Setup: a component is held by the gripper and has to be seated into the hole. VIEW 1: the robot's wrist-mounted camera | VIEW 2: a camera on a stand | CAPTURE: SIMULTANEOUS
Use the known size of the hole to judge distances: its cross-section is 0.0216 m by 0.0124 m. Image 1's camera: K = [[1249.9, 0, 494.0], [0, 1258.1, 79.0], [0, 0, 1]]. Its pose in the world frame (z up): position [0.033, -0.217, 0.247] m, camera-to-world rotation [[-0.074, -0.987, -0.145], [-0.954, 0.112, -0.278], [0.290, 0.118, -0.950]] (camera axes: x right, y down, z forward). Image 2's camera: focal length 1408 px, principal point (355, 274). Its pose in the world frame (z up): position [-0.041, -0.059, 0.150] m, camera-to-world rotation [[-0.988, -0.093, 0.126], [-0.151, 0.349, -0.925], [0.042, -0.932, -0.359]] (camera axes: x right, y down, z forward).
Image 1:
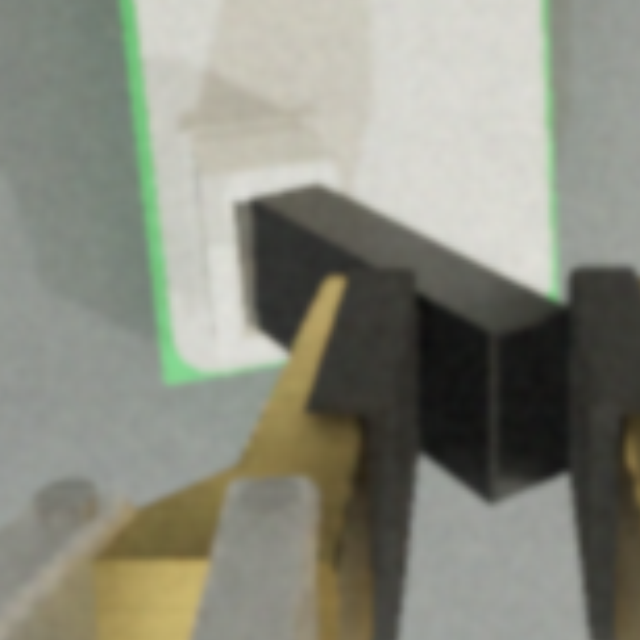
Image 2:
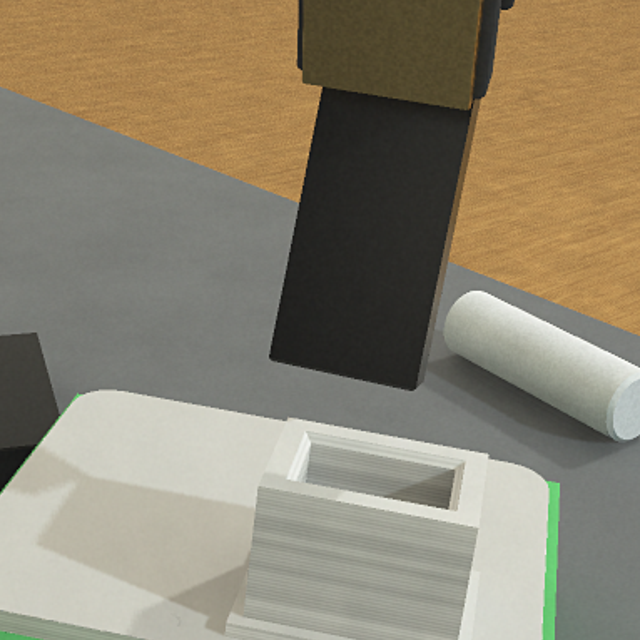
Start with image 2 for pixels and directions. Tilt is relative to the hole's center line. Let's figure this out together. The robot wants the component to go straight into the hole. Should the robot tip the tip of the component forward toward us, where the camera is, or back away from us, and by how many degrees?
Back away from us, 19 degrees.

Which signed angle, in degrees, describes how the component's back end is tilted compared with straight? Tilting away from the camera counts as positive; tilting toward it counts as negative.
+19°

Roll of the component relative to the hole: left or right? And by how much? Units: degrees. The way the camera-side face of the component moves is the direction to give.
3° left

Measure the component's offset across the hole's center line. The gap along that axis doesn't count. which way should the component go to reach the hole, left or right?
right

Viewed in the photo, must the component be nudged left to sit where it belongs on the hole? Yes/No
No
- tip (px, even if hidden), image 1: (286, 254)
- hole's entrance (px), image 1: (278, 262)
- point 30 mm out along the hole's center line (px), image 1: (307, 336)
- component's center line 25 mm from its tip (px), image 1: (375, 309)
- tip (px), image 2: (347, 373)
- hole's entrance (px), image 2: (378, 469)
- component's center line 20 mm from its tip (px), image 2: (375, 232)
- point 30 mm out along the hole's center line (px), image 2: (407, 275)
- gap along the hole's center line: 14.2 mm
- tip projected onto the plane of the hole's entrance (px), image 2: (335, 462)
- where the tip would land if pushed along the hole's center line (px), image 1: (273, 224)
